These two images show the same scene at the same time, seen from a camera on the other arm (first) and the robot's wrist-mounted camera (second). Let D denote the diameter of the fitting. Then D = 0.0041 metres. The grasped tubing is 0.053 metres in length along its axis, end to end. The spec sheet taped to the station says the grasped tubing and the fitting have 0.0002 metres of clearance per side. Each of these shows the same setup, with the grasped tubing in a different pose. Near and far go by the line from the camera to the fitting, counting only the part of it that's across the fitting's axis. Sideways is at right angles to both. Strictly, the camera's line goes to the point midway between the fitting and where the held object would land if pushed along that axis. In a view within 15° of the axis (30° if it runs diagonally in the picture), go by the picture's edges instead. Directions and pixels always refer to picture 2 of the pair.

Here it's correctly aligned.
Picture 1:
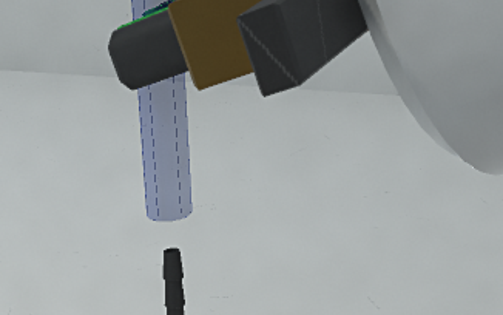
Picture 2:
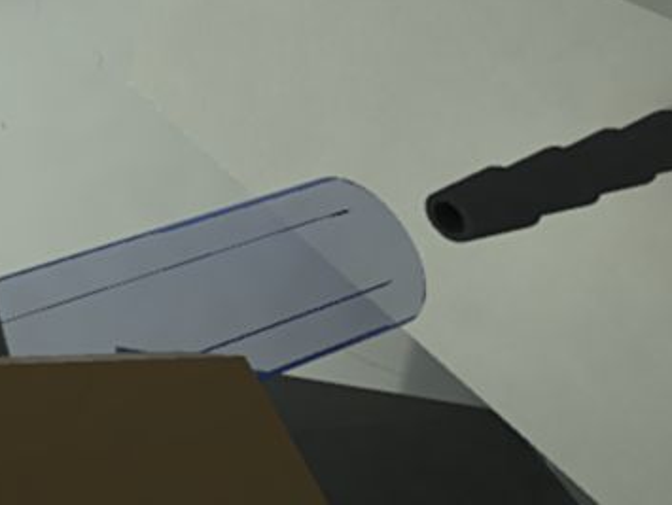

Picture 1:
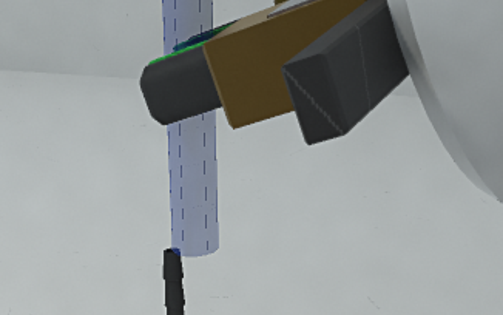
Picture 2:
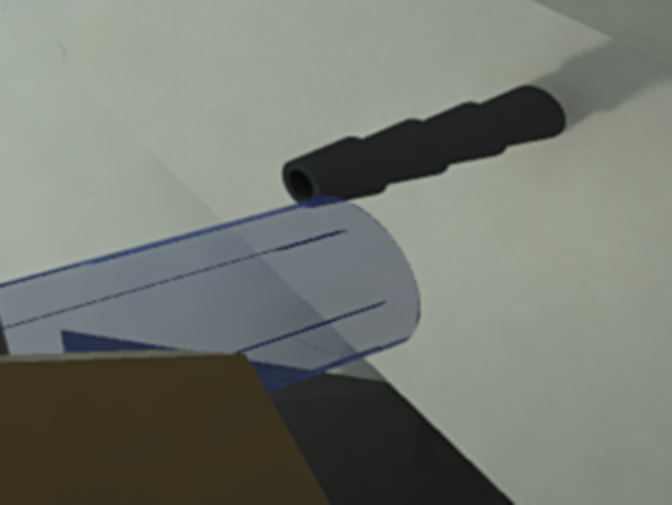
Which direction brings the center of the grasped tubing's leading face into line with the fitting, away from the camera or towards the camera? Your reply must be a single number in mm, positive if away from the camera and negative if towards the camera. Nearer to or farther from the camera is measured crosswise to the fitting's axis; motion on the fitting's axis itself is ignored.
+2.2
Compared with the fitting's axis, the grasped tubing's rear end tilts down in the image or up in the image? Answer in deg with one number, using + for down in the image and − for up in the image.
-2

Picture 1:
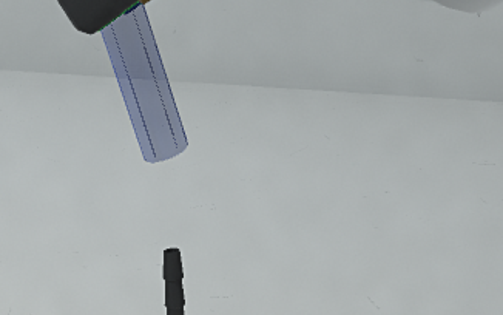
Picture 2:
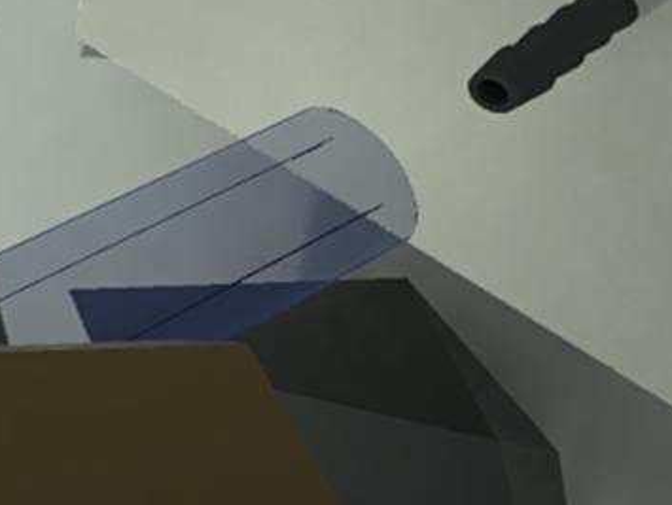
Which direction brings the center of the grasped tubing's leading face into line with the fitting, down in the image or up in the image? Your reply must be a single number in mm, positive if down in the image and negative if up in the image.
+1.3
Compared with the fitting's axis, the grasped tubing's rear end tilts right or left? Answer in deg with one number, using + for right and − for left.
-11

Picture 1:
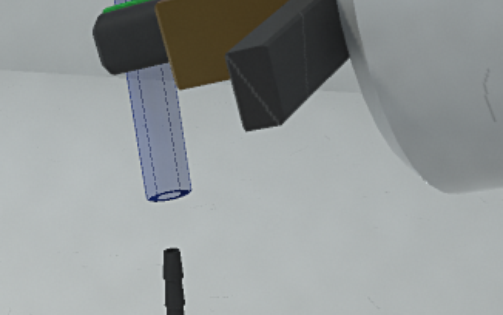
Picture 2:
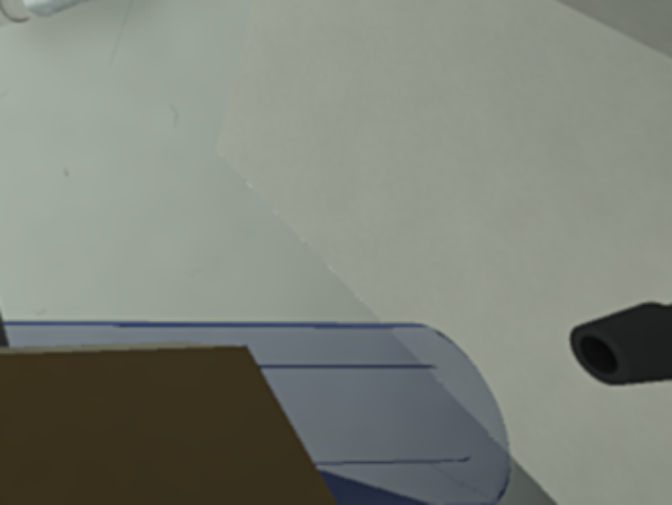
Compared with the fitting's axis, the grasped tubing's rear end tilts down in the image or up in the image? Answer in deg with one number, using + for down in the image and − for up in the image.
-8

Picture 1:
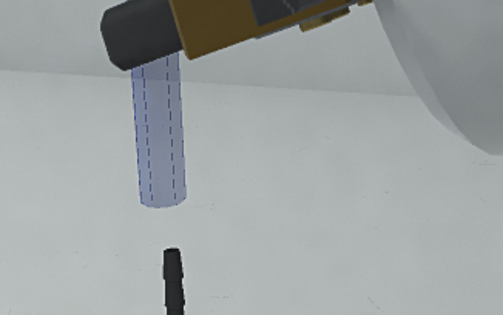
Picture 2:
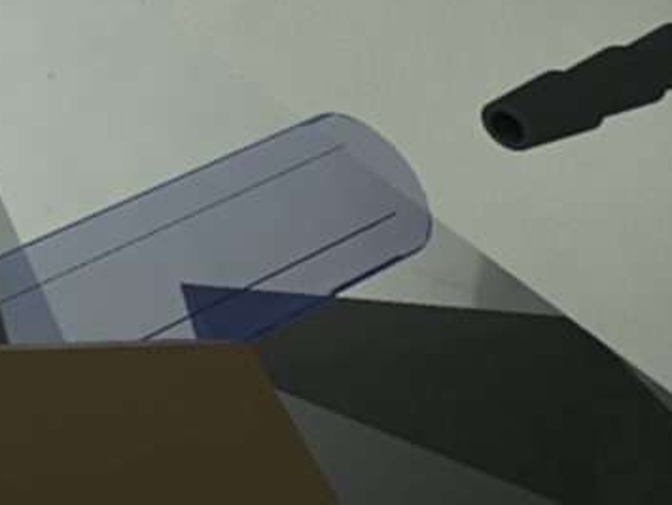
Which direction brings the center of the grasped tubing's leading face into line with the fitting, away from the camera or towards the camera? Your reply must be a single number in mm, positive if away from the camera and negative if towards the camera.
-1.0
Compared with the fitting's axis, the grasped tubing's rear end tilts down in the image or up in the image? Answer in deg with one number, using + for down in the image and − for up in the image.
+2

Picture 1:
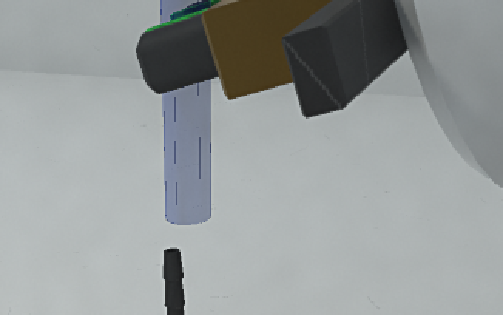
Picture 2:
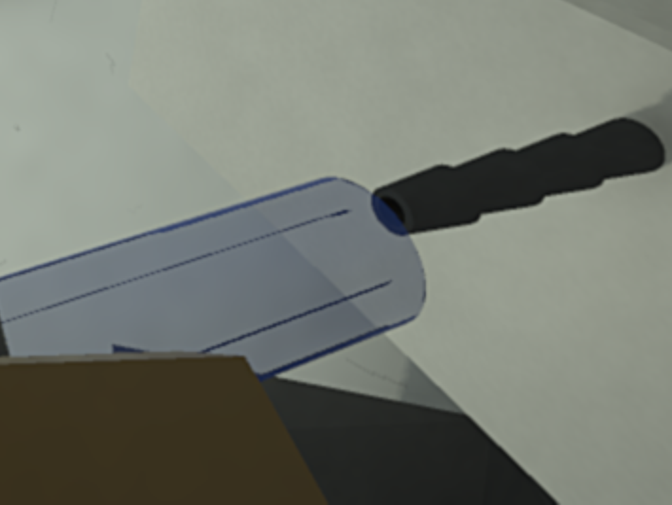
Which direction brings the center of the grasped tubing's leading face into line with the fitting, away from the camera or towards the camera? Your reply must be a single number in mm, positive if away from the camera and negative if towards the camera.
+3.2
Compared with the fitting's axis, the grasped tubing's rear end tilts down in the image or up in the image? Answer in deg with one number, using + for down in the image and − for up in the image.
+2
